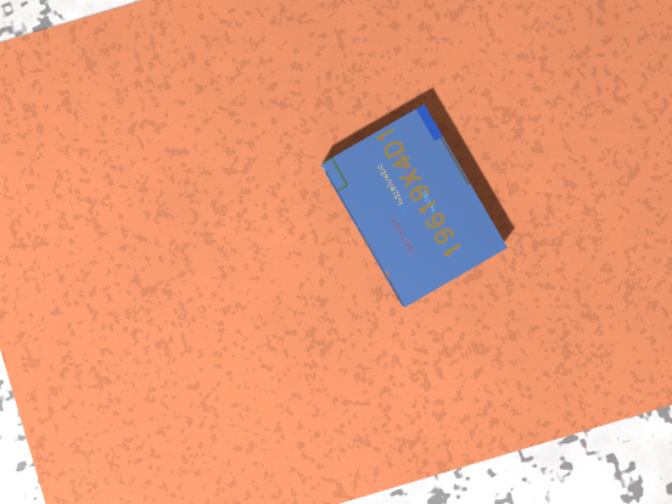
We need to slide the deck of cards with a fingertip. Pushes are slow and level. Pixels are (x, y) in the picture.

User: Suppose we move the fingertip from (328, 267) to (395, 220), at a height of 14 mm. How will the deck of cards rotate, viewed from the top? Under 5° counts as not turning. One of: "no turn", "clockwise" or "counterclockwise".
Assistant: no turn
